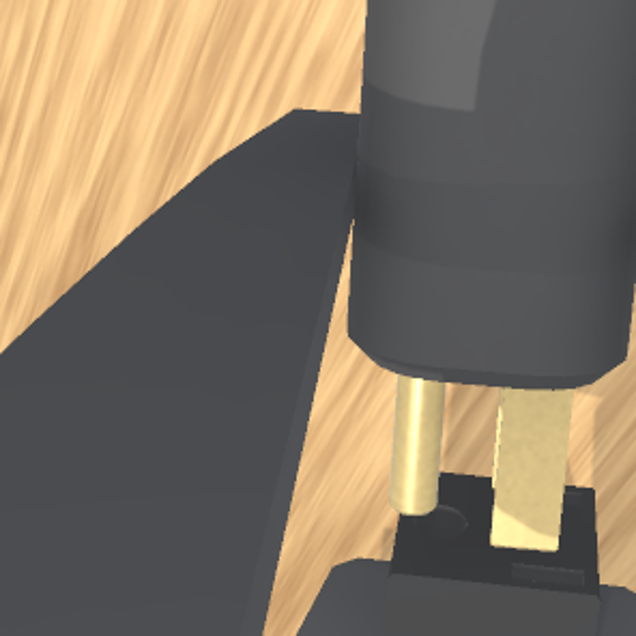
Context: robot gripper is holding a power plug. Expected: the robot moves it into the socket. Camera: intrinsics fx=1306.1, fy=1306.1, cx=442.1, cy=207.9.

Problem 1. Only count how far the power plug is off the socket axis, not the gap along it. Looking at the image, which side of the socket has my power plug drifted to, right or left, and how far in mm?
Left, 3 mm

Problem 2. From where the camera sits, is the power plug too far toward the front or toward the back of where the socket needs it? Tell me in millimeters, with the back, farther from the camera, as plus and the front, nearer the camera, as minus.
-2 mm

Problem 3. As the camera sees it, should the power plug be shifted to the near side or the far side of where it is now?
the far side

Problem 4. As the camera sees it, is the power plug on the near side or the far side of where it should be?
the near side

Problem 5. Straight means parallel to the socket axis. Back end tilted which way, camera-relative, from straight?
Away from the camera.

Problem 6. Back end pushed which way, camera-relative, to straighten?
Toward the camera.
